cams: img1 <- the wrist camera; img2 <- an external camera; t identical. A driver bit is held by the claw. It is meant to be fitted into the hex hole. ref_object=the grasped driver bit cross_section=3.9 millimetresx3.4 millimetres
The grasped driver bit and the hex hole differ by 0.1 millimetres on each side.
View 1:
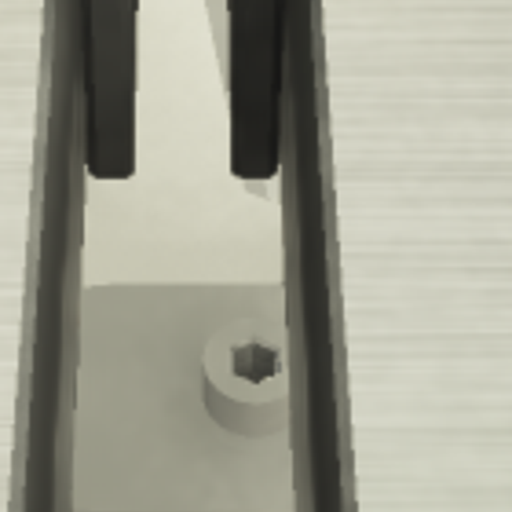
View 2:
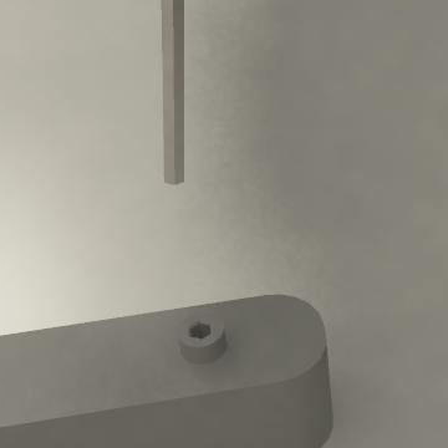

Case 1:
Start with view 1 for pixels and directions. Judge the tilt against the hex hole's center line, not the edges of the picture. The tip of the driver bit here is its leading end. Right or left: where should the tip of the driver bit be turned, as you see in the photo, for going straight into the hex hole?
left
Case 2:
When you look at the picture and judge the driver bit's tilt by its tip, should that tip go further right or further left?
The tip should go further left.
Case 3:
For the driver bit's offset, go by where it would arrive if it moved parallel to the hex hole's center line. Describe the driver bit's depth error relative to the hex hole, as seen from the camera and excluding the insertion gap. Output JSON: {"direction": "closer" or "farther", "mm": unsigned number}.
{"direction": "closer", "mm": 6}
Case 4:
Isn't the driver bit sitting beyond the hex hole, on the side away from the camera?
No
